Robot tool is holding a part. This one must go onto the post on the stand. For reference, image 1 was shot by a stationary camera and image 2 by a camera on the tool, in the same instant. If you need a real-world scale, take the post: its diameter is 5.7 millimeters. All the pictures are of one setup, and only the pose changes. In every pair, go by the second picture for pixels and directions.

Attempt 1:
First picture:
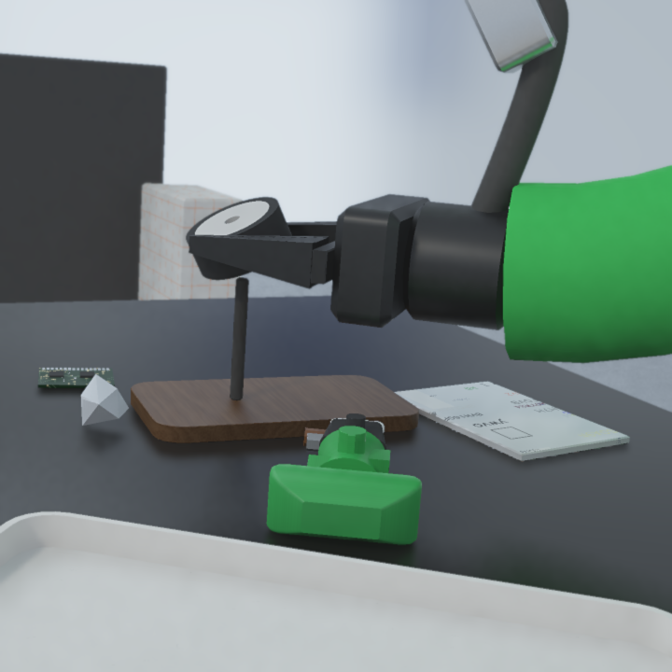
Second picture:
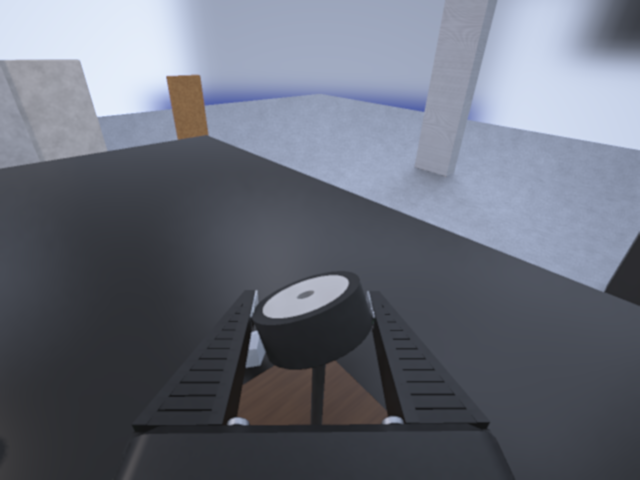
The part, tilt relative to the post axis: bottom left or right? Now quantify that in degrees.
20 deg right
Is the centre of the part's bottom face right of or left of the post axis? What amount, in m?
0.0001 m left
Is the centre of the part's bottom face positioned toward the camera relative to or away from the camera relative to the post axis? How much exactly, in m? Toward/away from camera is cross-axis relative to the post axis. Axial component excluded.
0.0018 m toward
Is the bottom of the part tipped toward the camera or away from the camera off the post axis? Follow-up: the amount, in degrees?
19 deg toward
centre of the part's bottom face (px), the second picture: (320, 335)
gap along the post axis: 0.0097 m

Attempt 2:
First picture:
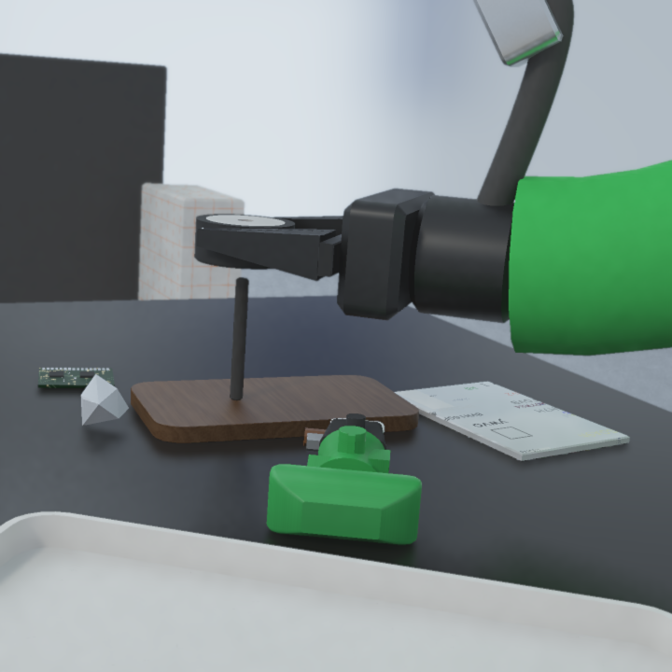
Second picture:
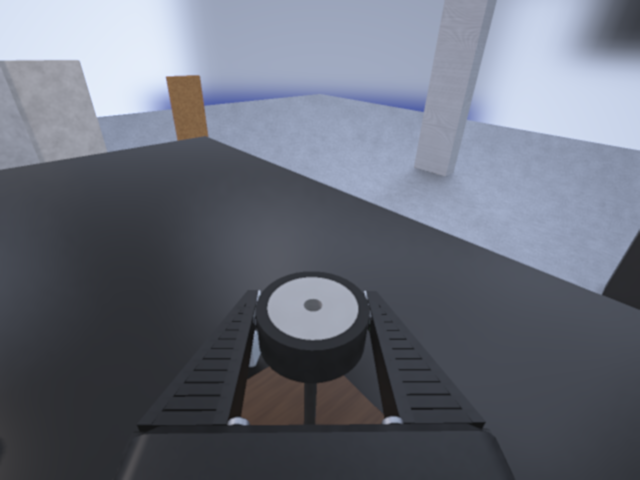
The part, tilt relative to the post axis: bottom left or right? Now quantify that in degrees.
0 deg
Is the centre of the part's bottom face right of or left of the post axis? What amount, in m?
0.0000 m
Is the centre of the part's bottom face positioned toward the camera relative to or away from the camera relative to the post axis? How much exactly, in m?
0.0000 m
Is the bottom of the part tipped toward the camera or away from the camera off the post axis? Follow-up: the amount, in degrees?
0 deg
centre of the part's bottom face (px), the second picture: (312, 338)
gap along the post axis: 0.0073 m

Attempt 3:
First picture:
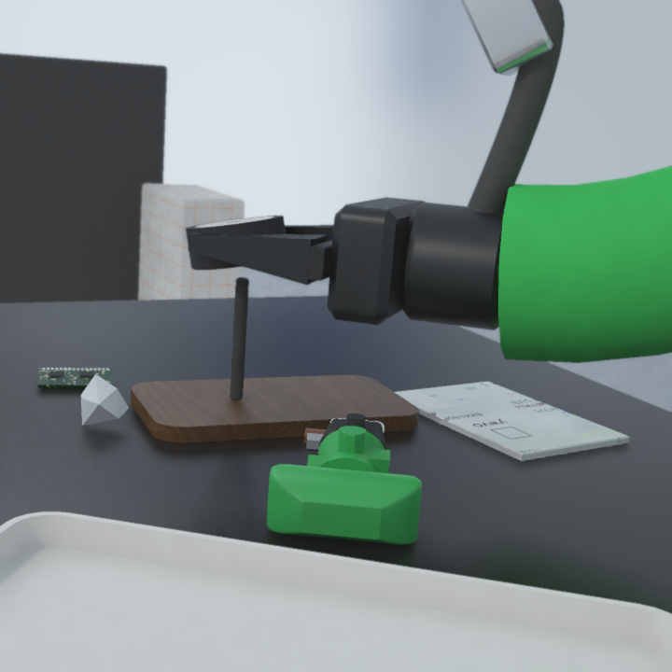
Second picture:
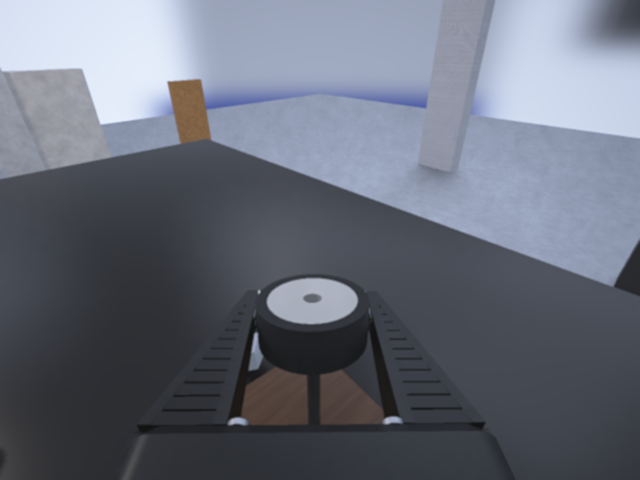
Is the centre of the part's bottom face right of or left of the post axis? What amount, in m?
0.0000 m
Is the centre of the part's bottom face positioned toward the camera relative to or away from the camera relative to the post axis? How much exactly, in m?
0.0014 m away
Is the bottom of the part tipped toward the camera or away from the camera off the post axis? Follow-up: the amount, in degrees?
12 deg toward
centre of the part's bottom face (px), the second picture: (313, 338)
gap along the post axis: 0.0065 m

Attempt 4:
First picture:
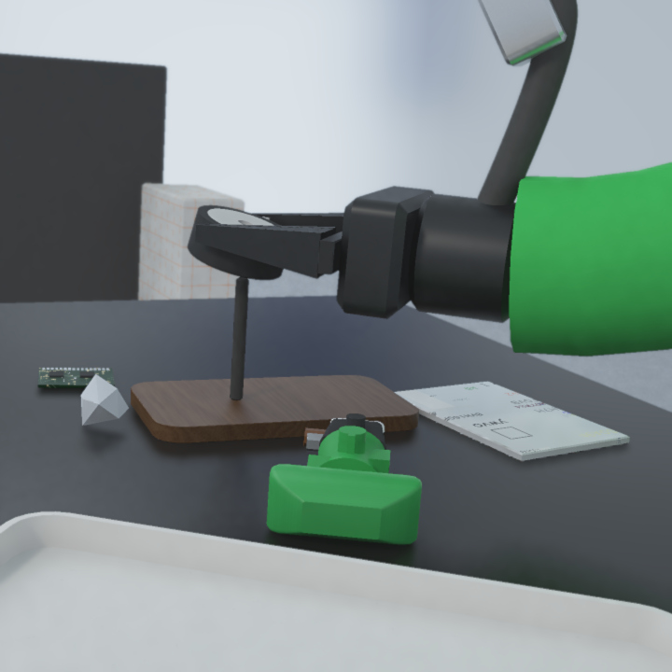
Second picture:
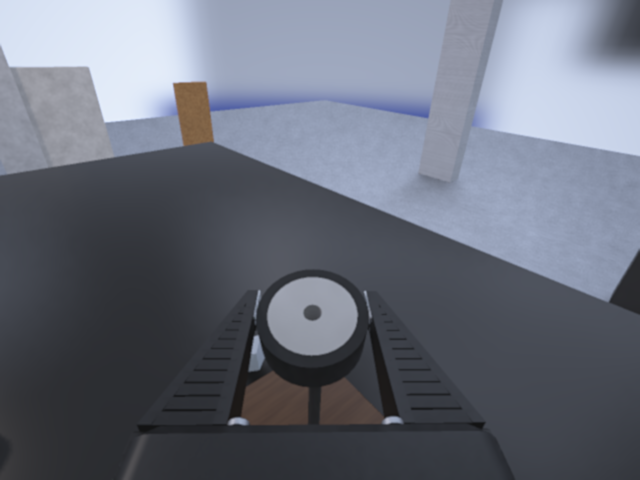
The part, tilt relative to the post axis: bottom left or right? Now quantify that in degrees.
1 deg right
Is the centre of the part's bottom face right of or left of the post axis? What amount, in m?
0.0017 m left
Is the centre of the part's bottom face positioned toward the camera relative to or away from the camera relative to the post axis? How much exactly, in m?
0.0034 m away
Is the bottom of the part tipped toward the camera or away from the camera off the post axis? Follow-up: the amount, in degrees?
15 deg away
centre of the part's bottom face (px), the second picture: (312, 336)
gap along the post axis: 0.0070 m

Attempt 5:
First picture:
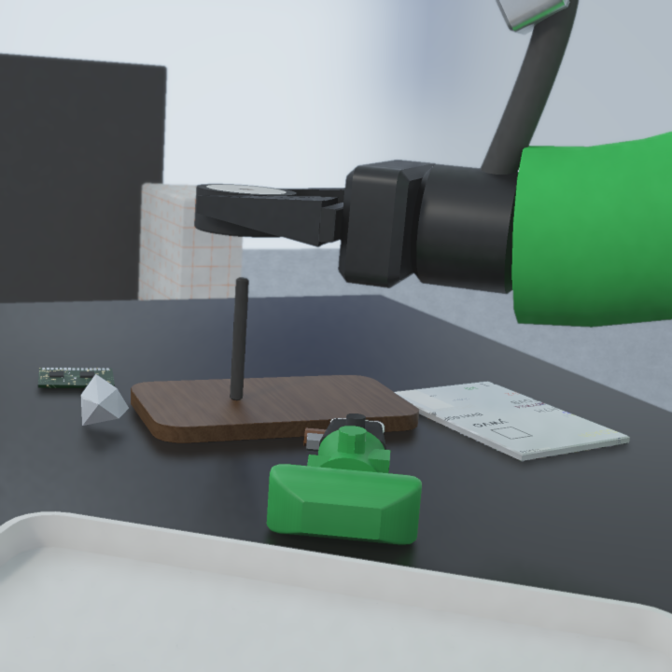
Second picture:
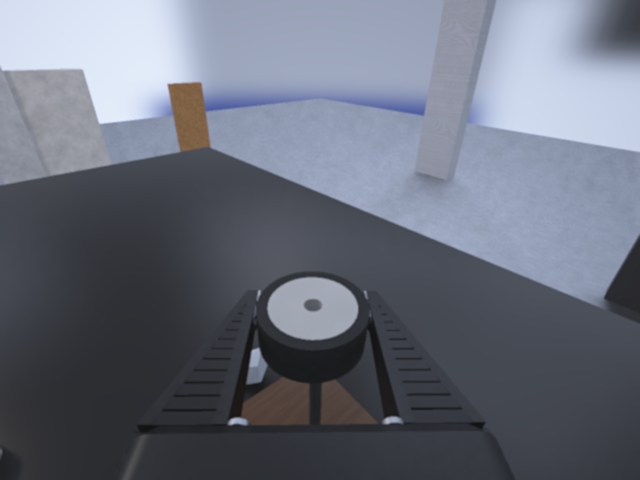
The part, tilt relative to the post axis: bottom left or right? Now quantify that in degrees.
1 deg left
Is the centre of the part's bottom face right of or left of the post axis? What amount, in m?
0.0020 m left
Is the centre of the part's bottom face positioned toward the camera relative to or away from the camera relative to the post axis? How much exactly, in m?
0.0002 m toward
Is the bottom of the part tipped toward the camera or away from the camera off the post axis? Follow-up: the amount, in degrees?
1 deg away
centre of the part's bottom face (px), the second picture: (312, 338)
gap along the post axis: 0.0205 m
